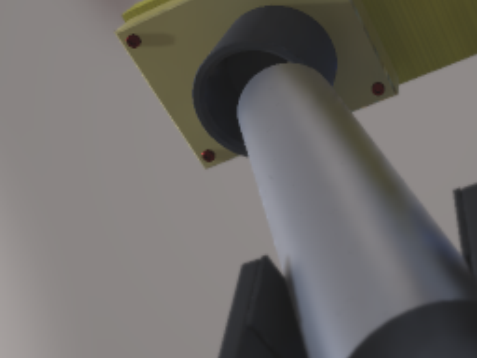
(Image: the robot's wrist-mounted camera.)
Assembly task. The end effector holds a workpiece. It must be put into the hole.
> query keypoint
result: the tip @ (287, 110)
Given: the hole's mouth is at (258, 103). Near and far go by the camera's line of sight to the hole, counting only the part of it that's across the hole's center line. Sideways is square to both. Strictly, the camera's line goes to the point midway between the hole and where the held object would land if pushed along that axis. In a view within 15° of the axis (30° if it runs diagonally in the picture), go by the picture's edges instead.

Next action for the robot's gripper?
Tilt the workpiece's rear end 16° left and 15° away from the camera, pivoting on its tip. Shift the workpiece 9 mm left and 8 mm away from the camera. Then guide it straight in.

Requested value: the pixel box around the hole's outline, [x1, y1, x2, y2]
[204, 52, 312, 150]

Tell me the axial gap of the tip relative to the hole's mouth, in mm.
10

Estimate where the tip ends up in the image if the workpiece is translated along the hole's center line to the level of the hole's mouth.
(293, 95)

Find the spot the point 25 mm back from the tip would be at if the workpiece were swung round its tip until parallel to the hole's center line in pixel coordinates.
(270, 153)
